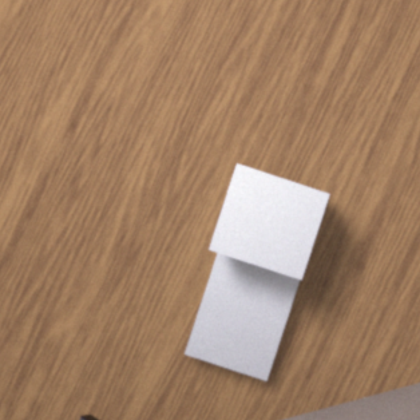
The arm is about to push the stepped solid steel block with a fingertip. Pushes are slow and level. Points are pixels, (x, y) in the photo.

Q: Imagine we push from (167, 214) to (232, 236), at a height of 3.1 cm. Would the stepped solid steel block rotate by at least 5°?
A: No
